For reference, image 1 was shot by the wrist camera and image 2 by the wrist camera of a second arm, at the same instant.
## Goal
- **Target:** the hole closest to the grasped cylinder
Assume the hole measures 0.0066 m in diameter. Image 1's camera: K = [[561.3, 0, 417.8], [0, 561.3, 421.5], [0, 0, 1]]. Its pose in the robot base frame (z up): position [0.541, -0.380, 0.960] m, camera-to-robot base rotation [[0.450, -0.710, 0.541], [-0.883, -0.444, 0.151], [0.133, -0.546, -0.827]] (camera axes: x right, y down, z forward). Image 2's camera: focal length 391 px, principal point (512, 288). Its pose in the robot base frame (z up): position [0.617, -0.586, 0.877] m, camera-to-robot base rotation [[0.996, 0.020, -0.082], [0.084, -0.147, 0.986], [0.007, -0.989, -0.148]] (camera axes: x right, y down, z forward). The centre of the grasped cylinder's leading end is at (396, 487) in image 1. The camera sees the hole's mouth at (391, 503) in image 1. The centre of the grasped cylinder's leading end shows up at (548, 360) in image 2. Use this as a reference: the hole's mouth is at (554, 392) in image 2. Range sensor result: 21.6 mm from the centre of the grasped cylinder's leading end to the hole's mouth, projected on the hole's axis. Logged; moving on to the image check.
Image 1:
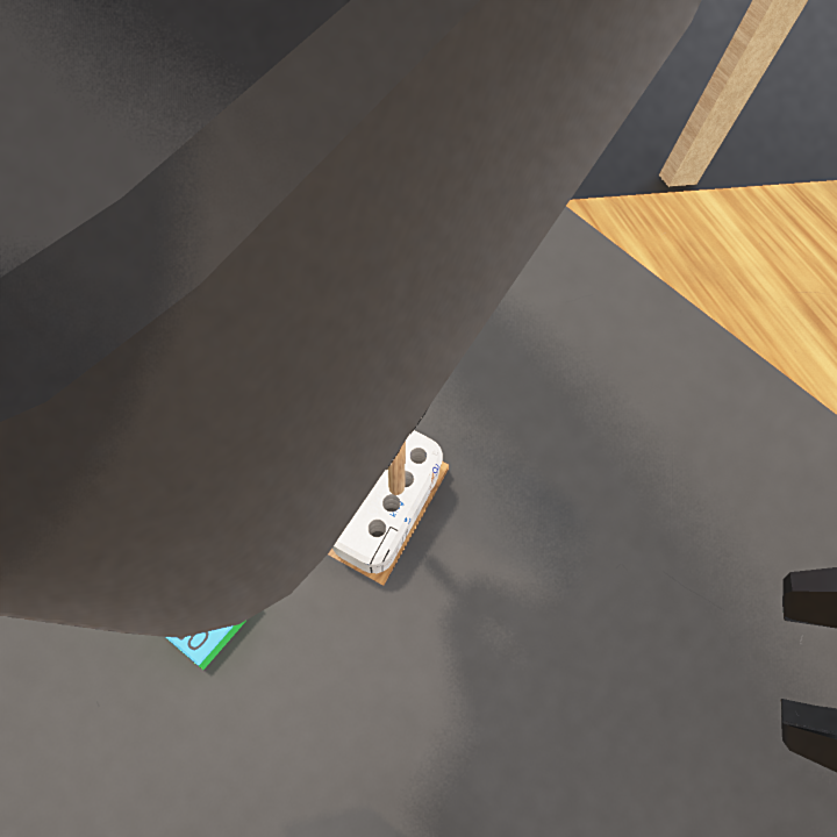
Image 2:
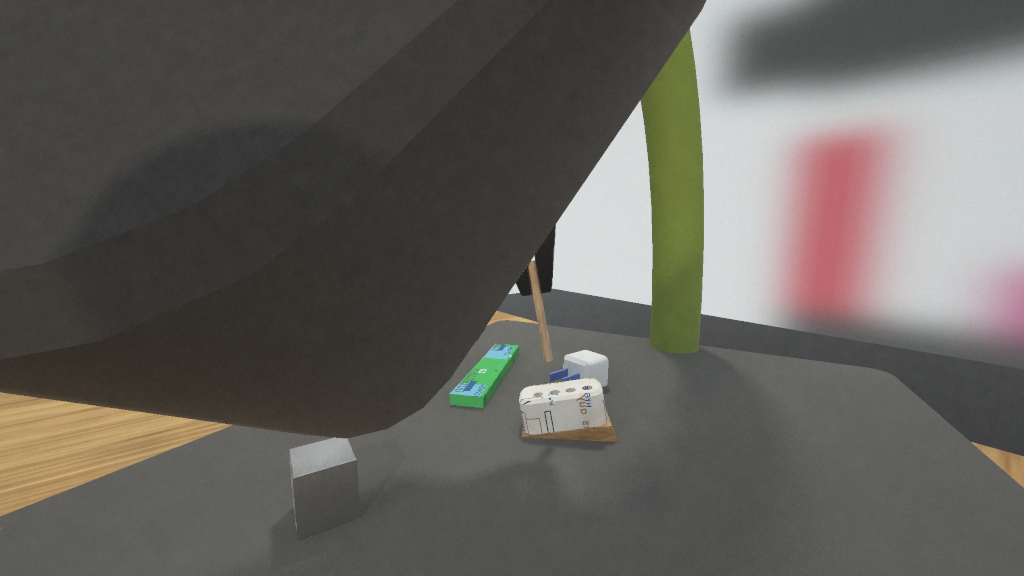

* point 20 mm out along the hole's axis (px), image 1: (391, 486)
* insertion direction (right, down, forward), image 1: [-0.05, 0.41, 0.91]
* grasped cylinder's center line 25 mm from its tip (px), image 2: (541, 320)
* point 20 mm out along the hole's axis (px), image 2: (548, 361)
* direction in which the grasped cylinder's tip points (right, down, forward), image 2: [0.18, 0.98, 0.11]
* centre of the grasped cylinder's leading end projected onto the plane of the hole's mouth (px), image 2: (554, 393)
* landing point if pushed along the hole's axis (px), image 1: (395, 505)

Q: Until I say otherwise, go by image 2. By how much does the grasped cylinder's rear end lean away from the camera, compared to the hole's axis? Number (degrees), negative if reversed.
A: 1

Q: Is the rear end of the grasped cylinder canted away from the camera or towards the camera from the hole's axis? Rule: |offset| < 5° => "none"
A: none

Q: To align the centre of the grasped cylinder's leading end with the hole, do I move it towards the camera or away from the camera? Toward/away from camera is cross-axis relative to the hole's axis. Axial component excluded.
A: away

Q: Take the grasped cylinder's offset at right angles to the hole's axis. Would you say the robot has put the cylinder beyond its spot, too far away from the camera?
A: No
